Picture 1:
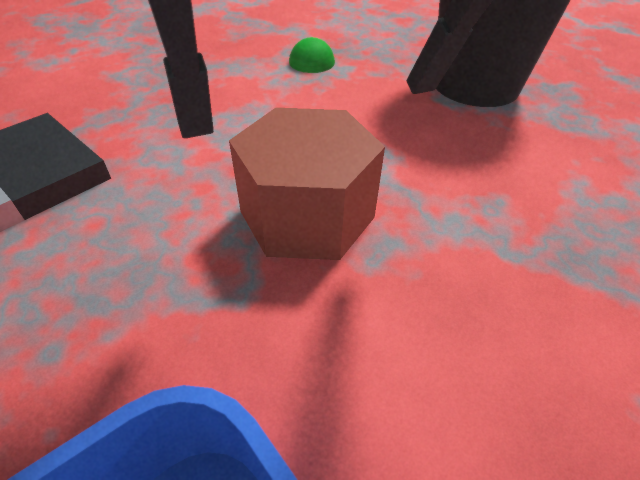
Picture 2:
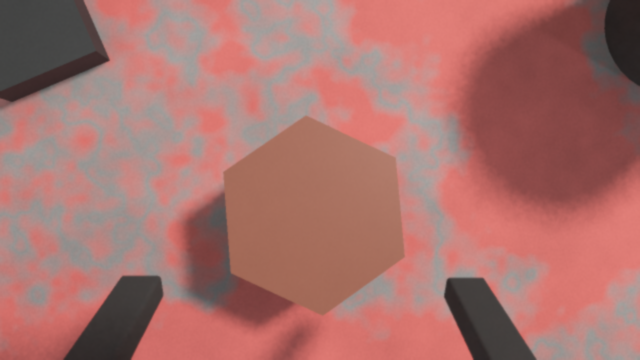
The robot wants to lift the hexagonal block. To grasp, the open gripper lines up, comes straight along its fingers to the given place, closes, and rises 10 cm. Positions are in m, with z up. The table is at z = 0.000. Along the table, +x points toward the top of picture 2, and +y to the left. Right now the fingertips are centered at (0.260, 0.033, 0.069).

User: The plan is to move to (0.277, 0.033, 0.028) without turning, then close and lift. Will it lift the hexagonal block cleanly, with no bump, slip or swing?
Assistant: Yes.

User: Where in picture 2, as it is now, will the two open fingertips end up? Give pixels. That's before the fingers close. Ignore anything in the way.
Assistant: (201, 212) and (403, 215)

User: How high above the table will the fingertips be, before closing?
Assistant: 0.028 m
